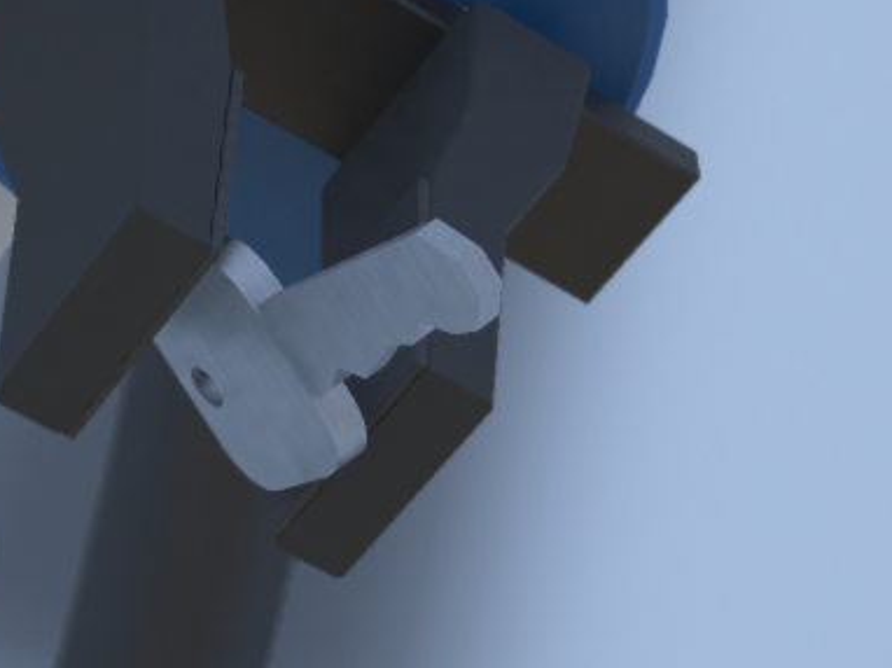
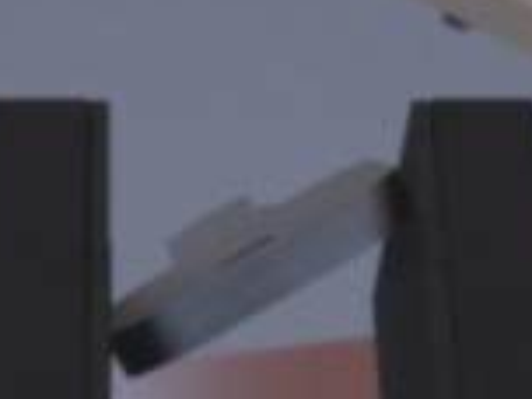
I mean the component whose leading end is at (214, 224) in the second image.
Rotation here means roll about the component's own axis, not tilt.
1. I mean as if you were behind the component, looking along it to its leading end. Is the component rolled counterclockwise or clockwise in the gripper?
Counterclockwise
